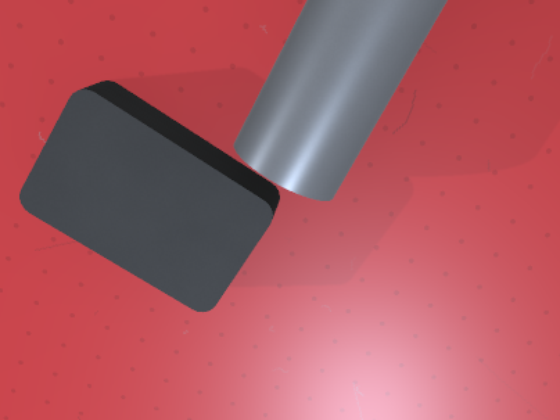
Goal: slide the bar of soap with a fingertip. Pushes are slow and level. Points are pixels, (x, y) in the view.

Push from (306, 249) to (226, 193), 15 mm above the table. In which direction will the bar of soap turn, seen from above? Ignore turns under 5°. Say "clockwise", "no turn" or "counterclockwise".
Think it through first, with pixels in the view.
In the view, it goes mostly left.
The center of mass is at (155, 197). Projected to the push's height, it's at (152, 200).
The push's line passes above the center of mass.
Pushing left, above the center of mass, turns it counterclockwise.
Answer: counterclockwise
